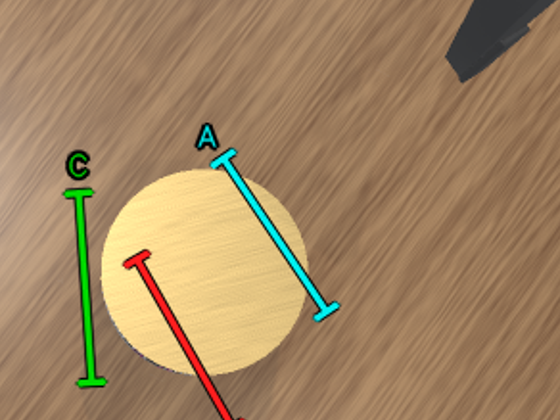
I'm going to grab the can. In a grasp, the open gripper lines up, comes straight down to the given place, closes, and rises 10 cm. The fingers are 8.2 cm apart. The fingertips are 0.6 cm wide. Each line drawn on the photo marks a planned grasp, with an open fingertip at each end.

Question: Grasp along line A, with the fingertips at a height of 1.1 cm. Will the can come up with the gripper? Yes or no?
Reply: No
